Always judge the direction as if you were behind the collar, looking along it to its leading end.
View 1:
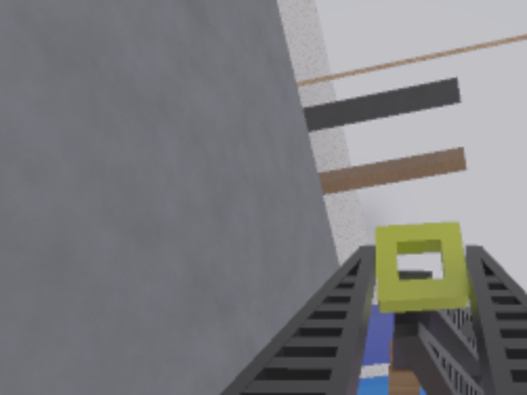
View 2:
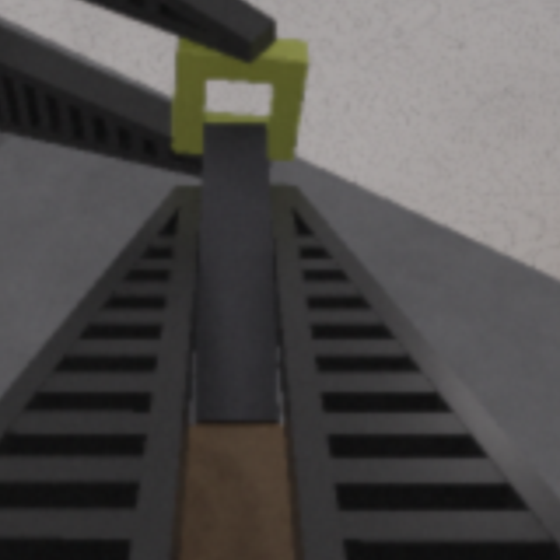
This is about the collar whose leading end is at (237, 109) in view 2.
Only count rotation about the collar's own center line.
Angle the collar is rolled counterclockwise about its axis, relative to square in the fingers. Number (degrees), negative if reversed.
+4
